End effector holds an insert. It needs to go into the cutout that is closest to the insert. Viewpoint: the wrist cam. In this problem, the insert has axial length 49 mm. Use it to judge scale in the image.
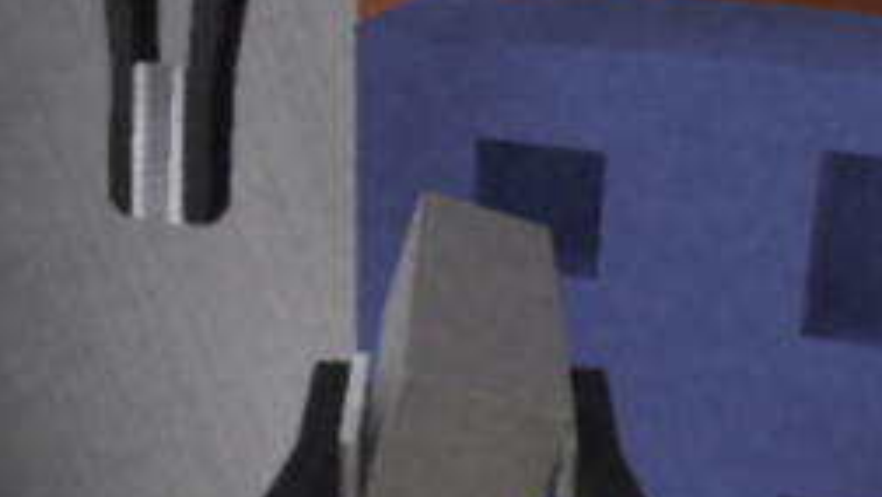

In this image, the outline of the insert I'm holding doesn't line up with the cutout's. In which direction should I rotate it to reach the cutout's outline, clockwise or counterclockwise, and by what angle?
Counterclockwise, 16°.
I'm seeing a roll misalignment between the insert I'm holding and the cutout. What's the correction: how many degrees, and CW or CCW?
16° CCW
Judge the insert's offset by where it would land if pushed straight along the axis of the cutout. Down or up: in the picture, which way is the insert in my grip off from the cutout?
up
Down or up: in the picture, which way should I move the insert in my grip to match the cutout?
down
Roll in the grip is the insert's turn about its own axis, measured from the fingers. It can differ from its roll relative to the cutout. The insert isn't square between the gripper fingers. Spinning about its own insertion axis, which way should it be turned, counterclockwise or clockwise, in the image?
counterclockwise
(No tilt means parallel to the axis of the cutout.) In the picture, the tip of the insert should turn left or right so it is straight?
right
